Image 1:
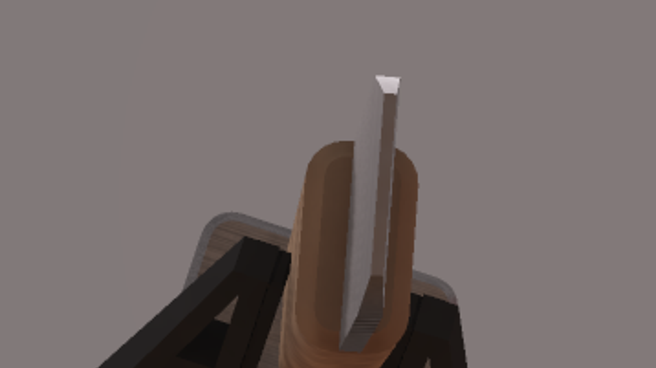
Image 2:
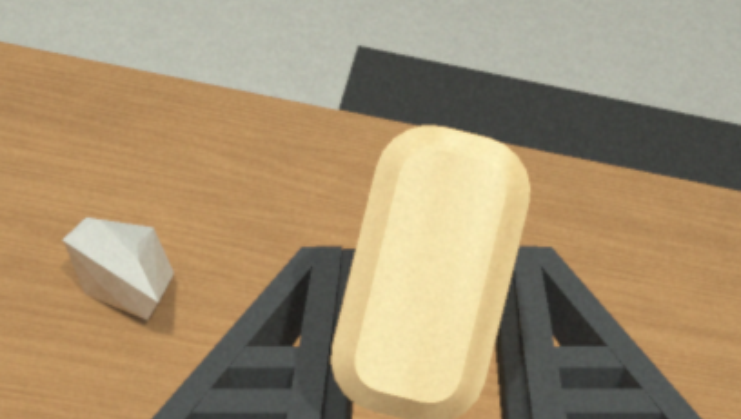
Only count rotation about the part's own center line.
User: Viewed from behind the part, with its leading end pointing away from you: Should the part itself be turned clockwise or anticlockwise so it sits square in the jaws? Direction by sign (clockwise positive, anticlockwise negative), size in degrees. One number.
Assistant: -14
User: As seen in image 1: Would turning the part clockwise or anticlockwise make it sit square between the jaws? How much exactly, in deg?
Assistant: Clockwise, 14°
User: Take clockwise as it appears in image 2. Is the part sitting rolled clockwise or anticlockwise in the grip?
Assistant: Clockwise
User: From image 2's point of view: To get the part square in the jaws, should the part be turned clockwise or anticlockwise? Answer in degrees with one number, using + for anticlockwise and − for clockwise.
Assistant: 14
